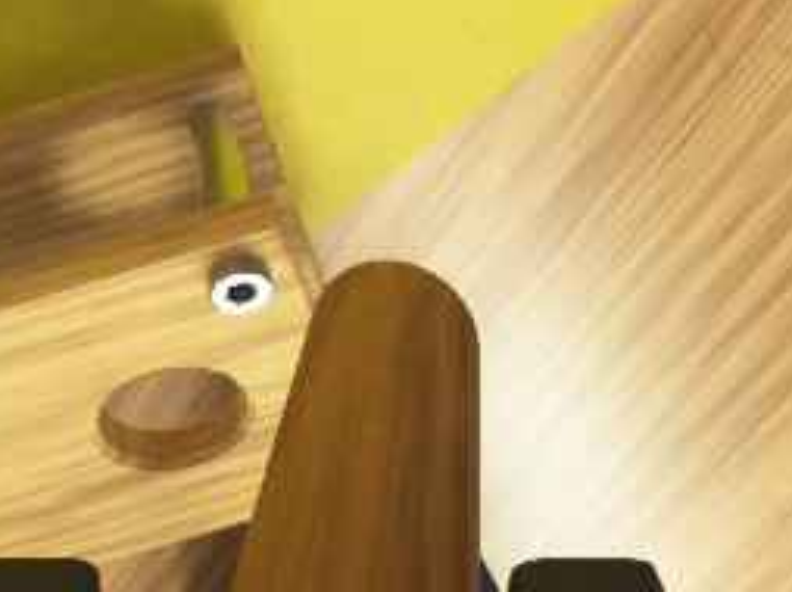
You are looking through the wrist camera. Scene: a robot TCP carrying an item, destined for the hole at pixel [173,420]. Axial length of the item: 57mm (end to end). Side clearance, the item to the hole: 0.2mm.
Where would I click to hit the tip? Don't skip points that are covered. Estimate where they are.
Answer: x=395, y=330
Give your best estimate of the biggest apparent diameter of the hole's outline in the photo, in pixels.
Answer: 152 px
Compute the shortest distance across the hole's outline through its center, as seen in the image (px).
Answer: 92 px
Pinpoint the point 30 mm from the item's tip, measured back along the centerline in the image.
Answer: x=363, y=548
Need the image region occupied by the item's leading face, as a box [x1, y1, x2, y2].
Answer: [334, 271, 457, 389]
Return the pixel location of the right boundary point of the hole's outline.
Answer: x=247, y=404
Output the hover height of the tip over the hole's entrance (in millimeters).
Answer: 5.7 mm
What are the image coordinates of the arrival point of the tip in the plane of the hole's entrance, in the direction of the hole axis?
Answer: x=379, y=280
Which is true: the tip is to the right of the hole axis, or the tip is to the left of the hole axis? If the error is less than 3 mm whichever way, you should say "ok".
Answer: right
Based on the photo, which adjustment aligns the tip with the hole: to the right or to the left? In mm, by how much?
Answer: left, 23.4 mm
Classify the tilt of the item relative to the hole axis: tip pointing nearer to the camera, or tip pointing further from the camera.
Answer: further
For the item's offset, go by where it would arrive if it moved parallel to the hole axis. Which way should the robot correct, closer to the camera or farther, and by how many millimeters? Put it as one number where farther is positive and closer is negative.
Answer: +15.2 mm
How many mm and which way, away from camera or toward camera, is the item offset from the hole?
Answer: 15.2 mm toward the camera.
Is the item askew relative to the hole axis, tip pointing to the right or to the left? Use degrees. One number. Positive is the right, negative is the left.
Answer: +16
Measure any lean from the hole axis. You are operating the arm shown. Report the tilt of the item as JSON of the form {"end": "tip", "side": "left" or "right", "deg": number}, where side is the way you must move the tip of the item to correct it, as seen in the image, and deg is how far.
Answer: {"end": "tip", "side": "left", "deg": 16}
